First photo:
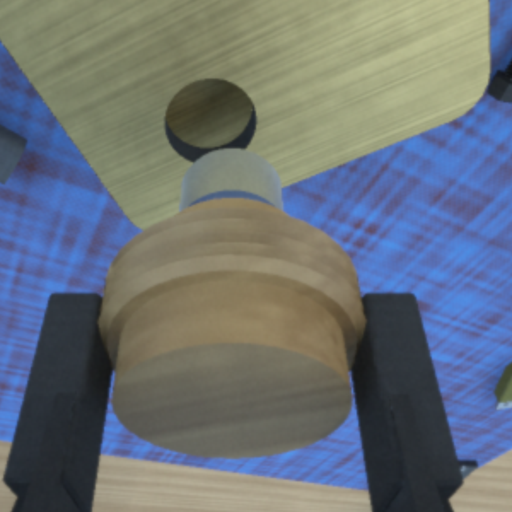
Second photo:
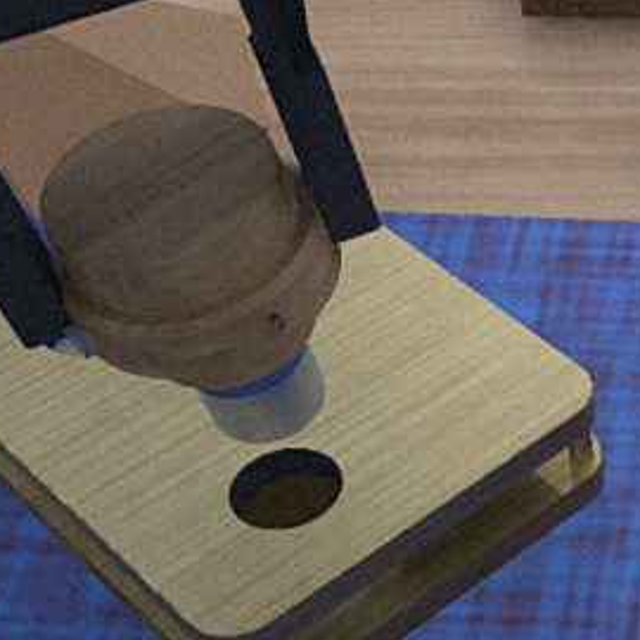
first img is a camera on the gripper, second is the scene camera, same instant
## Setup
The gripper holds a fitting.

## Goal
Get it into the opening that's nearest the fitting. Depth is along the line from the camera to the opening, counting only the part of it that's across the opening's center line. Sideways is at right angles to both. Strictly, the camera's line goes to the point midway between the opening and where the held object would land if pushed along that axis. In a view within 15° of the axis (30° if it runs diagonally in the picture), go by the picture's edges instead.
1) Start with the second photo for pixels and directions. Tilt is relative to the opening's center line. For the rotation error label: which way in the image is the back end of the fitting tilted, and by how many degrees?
Left, 5.5°

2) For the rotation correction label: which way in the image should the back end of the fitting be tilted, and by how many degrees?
Right, 5.5°

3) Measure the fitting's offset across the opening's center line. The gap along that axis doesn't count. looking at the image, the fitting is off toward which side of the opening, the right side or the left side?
the right side

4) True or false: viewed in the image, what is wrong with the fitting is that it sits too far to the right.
True

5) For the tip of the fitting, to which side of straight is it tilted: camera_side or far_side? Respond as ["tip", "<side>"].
["tip", "far_side"]

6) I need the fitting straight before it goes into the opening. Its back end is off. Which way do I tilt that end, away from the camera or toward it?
Away from the camera.

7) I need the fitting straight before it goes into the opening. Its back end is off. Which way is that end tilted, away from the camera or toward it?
Toward the camera.

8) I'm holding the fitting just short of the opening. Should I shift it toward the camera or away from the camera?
I should shift it away from the camera.
